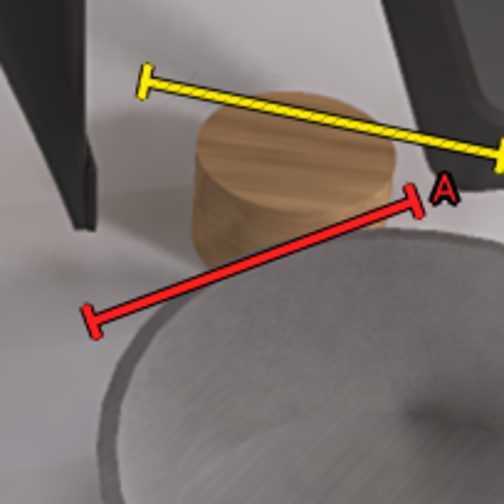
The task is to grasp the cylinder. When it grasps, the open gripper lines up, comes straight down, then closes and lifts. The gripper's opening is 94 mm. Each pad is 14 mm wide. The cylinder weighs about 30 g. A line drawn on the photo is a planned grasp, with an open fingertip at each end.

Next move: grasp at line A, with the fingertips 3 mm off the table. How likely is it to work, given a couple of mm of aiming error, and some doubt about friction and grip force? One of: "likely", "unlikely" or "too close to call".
likely
